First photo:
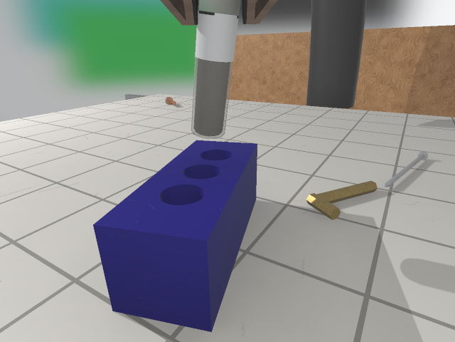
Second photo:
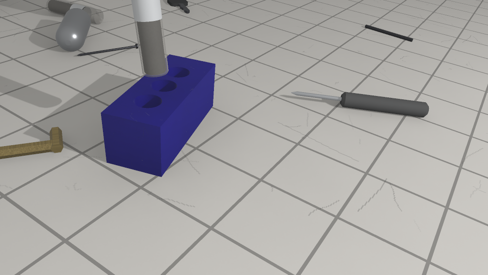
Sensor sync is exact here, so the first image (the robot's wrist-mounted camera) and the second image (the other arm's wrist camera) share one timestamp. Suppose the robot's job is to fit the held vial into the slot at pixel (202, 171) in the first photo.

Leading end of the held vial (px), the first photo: (207, 133)
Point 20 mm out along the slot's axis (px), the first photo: (199, 118)
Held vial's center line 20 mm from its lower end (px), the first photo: (212, 81)
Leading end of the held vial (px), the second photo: (155, 73)
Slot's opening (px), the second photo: (163, 85)
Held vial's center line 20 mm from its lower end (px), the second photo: (150, 35)
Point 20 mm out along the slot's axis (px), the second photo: (163, 51)
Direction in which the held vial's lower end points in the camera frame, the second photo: [0.03, 0.89, 0.46]
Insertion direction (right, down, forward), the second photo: [-0.09, 0.82, 0.56]
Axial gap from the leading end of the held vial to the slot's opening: 12.1 mm
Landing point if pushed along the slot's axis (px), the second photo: (156, 93)
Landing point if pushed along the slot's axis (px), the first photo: (209, 161)
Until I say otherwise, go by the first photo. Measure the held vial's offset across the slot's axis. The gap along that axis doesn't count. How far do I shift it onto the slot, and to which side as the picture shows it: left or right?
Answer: 2.9 mm to the left
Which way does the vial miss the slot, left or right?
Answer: right
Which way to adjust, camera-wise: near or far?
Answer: Near.
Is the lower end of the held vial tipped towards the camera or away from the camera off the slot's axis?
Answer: Away
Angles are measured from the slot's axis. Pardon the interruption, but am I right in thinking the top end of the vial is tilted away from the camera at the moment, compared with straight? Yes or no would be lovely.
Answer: No
